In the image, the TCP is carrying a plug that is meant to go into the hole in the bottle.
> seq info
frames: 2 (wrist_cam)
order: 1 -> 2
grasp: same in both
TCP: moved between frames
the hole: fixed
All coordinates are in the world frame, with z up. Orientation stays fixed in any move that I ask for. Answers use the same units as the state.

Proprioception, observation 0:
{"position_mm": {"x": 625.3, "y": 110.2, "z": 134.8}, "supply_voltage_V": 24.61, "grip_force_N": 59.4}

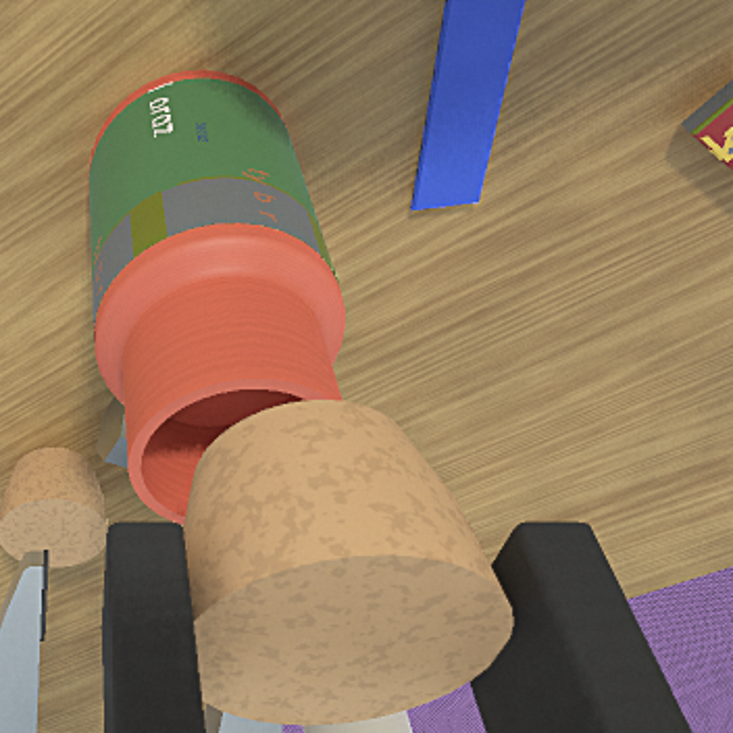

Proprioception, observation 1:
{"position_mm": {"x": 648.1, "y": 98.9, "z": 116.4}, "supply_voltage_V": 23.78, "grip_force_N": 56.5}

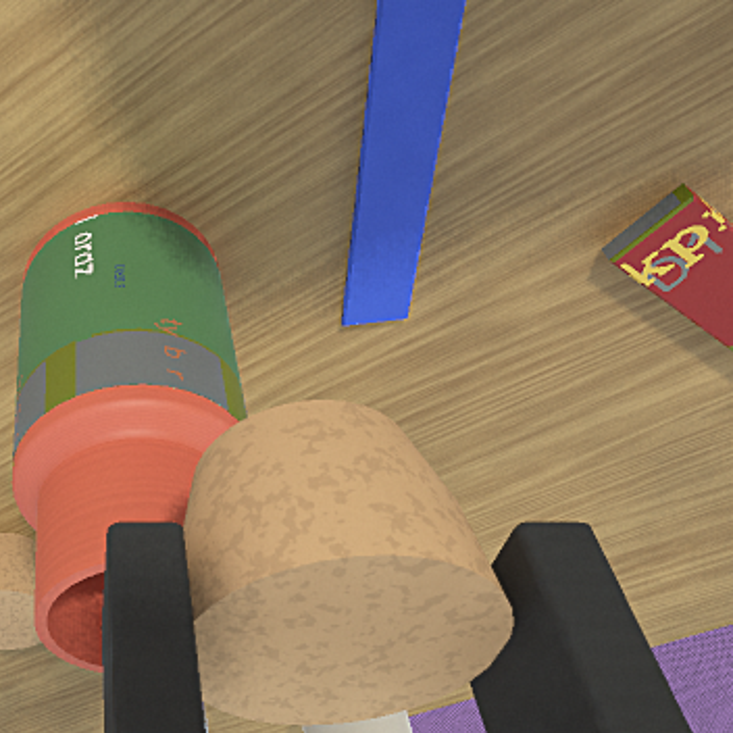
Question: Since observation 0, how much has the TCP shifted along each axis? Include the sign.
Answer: {"x": 22.8, "y": -11.3, "z": -18.4}
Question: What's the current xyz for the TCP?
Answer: {"x": 648.1, "y": 98.9, "z": 116.4}
